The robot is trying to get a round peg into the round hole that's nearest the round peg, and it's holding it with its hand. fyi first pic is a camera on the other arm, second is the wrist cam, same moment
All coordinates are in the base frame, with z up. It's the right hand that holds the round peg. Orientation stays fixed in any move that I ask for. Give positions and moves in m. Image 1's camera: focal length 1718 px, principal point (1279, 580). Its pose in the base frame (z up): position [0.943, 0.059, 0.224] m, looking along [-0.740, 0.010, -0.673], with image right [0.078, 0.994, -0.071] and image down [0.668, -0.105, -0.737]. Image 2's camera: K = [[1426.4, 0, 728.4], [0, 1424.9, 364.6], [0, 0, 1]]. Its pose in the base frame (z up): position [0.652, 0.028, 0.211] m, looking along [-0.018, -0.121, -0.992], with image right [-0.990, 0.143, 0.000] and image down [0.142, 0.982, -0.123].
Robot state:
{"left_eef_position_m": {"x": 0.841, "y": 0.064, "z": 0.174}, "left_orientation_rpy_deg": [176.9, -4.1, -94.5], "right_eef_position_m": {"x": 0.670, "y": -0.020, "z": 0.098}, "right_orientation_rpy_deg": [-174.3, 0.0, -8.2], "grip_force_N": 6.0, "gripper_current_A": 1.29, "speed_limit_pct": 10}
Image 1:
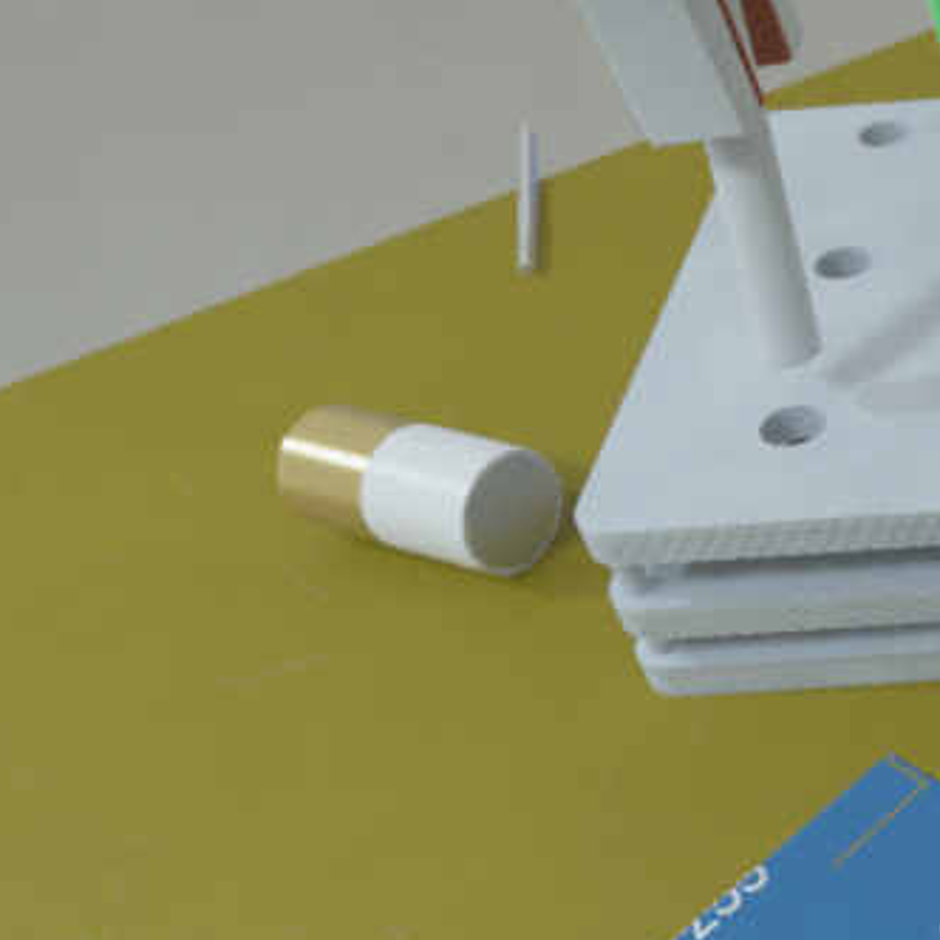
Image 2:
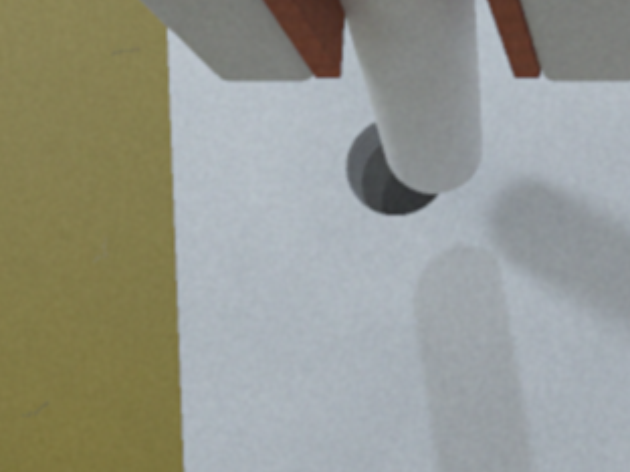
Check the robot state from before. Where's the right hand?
{"x": 0.670, "y": -0.020, "z": 0.098}
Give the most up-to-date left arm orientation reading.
[176.9, -4.1, -94.5]
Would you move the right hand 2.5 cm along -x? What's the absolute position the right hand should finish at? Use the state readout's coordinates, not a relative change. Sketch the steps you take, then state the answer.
Now at {"x": 0.670, "y": -0.020, "z": 0.098}
Move by {"x": -0.025, "y": 0.000, "z": 0.000}
x: 0.670 - 0.025 = 0.645
y: -0.020 + 0.000 = -0.020
z: 0.098 + 0.000 = 0.098
=> {"x": 0.645, "y": -0.020, "z": 0.098}
